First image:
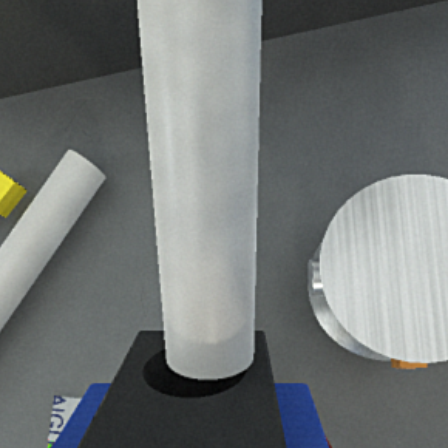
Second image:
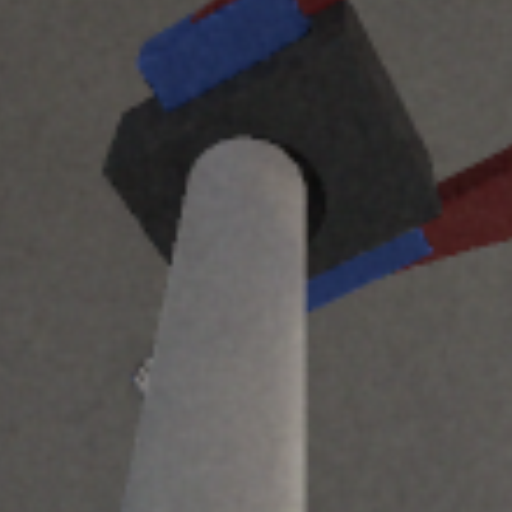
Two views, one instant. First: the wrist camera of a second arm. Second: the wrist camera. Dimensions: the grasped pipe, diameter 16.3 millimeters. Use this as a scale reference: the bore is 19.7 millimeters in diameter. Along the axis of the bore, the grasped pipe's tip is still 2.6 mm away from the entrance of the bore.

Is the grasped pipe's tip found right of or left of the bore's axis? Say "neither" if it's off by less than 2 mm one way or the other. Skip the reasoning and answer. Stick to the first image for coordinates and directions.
Right
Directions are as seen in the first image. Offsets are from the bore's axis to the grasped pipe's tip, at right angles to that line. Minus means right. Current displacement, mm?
-3 mm
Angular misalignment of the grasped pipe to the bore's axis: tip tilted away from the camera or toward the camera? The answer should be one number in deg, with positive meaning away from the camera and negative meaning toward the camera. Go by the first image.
0
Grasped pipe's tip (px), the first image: [210, 355]
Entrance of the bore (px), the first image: [195, 366]
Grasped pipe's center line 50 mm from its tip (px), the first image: [201, 32]
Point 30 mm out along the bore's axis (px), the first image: [188, 204]
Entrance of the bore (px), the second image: [256, 203]
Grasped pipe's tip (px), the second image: [245, 194]
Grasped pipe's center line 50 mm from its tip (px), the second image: [225, 403]
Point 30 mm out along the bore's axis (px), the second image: [247, 311]
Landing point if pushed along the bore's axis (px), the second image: [246, 186]
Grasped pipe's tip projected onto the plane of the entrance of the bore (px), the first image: [210, 367]
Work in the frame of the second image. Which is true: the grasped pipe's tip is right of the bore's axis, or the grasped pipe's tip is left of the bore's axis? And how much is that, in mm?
Left, 2 mm
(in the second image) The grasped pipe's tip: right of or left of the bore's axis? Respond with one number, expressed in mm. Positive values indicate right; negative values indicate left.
-2
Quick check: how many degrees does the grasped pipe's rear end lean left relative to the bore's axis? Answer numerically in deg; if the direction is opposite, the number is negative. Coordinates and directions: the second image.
0
